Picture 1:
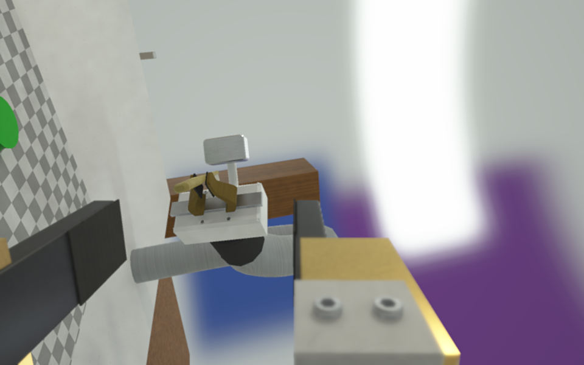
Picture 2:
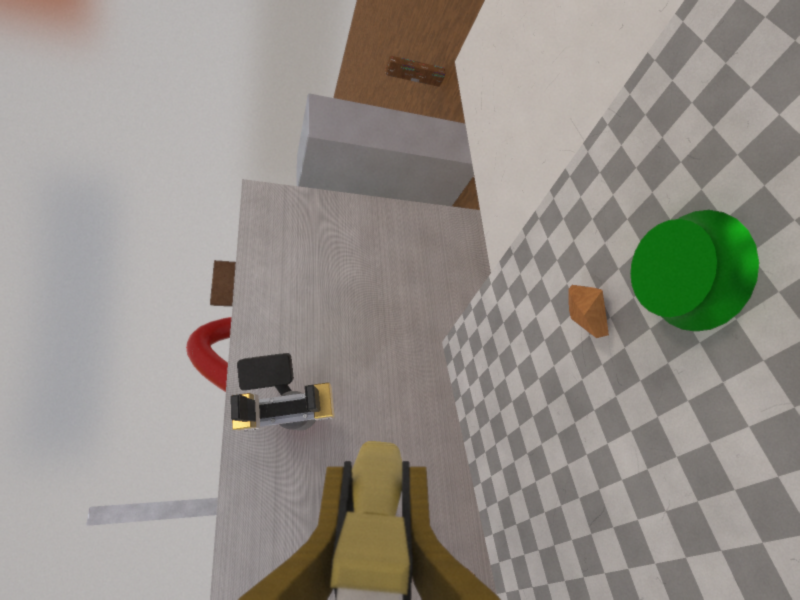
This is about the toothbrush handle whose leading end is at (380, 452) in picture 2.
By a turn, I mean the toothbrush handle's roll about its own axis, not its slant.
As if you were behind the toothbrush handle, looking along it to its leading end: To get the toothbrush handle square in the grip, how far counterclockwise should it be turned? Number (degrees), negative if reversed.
5
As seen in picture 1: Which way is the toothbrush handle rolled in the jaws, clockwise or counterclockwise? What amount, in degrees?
Counterclockwise, 5°
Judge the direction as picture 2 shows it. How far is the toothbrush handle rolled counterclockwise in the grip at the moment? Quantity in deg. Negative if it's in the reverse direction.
-5
